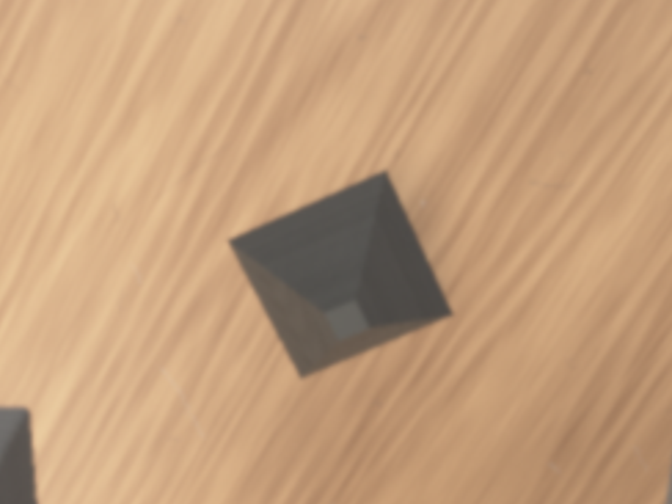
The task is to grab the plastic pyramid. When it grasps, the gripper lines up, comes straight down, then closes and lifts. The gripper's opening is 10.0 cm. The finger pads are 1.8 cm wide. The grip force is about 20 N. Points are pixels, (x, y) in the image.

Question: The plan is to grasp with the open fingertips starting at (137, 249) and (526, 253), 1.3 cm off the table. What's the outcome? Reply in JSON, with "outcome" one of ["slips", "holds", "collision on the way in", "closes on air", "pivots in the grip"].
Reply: {"outcome": "slips"}
